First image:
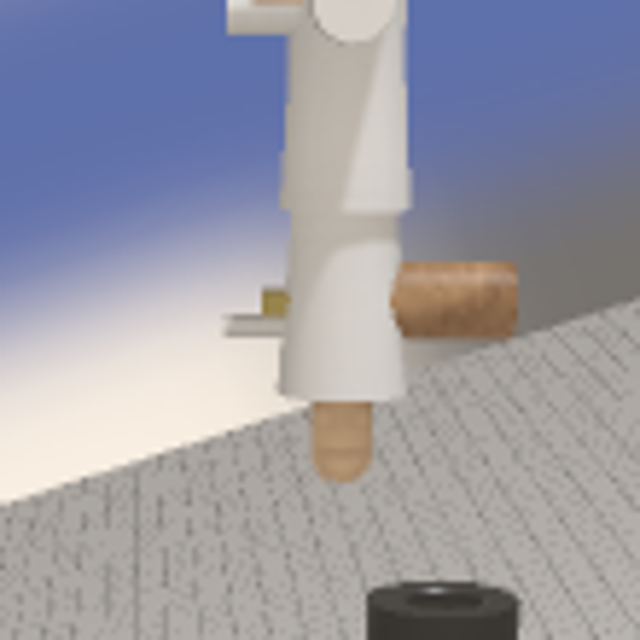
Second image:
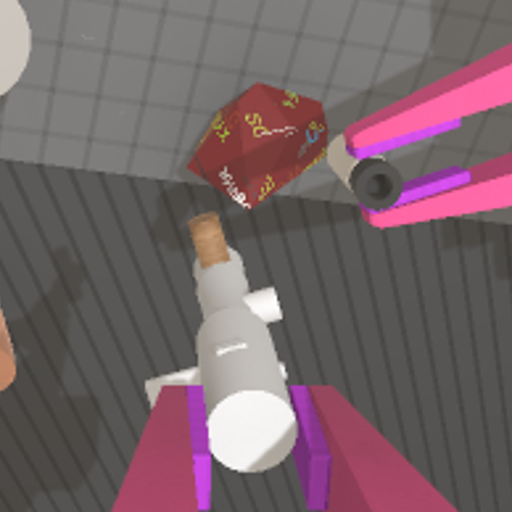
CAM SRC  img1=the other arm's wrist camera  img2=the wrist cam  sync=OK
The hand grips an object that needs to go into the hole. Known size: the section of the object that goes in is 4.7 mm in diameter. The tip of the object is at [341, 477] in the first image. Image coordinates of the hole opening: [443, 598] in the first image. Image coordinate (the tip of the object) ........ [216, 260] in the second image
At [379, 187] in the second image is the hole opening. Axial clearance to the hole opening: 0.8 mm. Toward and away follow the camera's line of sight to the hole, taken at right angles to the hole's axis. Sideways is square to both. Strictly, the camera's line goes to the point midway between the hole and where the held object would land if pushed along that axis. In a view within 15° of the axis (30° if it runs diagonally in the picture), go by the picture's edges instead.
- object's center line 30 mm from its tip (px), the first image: [347, 62]
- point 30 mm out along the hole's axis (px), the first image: [457, 84]
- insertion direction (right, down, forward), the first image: [0.00, 0.96, 0.28]
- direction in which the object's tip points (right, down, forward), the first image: [0.00, 0.96, 0.28]
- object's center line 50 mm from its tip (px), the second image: [235, 350]
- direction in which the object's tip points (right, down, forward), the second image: [0.01, -0.39, 0.92]
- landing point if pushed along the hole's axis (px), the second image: [216, 259]
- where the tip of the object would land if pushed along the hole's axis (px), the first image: [341, 488]

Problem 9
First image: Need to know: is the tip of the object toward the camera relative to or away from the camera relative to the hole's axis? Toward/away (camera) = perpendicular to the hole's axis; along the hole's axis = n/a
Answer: away

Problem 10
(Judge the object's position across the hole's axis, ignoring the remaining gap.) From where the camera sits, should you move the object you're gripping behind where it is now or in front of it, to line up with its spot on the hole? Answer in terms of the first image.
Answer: In front
